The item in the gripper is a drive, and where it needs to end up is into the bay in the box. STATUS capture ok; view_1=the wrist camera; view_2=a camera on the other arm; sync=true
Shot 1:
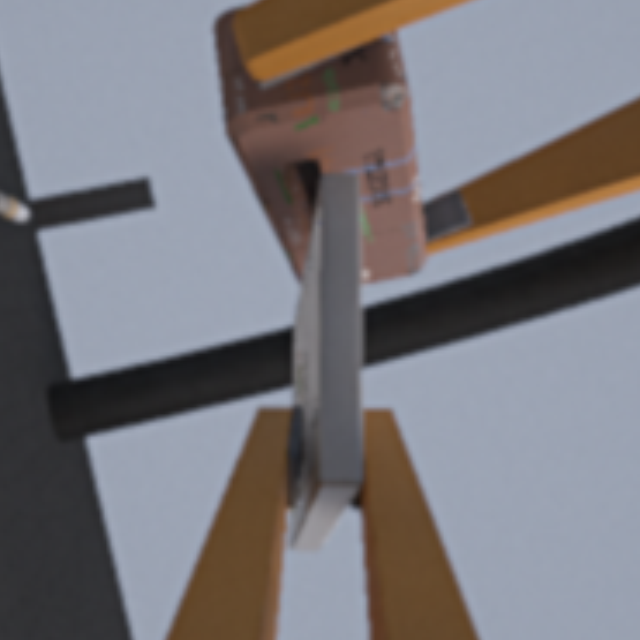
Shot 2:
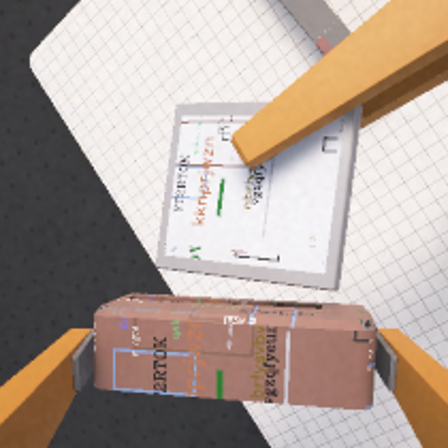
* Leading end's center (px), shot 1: (322, 253)
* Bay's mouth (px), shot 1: (323, 233)
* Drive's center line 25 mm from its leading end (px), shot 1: (321, 359)
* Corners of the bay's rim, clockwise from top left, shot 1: (276, 165), (317, 157), (357, 282), (326, 288)
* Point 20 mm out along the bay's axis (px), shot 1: (335, 313)
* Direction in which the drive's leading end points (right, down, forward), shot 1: [0.01, -0.92, 0.40]
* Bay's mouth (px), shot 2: (223, 301)
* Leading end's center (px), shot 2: (241, 279)
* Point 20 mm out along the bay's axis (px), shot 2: (224, 242)
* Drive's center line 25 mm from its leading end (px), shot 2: (251, 205)
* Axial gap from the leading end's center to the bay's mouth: 7.9 mm
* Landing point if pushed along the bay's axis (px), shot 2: (240, 302)
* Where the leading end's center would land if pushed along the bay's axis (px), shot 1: (317, 222)

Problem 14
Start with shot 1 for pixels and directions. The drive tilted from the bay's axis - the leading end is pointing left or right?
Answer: Right

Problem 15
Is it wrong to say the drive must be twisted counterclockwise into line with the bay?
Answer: No

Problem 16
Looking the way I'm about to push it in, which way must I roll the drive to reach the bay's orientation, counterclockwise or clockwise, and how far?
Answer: Counterclockwise, 15°.

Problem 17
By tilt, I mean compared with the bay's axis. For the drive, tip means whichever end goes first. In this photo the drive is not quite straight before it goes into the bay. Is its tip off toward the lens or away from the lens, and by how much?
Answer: Away from the lens, 4°

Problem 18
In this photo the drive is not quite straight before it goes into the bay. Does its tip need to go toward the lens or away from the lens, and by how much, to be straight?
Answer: Toward the lens, 4°

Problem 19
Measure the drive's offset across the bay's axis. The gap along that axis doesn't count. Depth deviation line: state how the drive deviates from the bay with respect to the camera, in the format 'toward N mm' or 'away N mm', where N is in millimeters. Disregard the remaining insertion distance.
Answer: toward 6.0 mm

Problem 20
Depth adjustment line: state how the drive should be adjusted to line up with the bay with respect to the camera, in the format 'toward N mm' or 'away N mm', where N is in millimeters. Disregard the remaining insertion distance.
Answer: away 6.0 mm

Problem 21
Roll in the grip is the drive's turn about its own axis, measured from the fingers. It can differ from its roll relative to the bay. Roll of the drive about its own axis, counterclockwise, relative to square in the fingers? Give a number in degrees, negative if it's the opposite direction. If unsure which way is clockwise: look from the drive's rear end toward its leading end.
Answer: -6

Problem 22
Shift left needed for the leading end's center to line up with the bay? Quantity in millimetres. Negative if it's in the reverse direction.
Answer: -0.8

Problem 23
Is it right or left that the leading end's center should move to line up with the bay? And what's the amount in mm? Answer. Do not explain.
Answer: 0.8 mm right

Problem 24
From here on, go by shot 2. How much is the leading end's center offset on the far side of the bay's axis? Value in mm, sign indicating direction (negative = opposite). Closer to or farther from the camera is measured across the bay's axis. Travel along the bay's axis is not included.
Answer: -0.8

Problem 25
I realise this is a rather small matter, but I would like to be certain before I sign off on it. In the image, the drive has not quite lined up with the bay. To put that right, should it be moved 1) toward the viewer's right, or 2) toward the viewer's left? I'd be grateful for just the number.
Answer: 2

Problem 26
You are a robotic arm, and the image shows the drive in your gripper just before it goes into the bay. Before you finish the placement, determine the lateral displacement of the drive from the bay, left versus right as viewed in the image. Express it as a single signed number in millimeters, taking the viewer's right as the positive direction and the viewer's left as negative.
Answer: +6.0 mm

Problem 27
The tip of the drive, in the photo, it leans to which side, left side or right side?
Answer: left
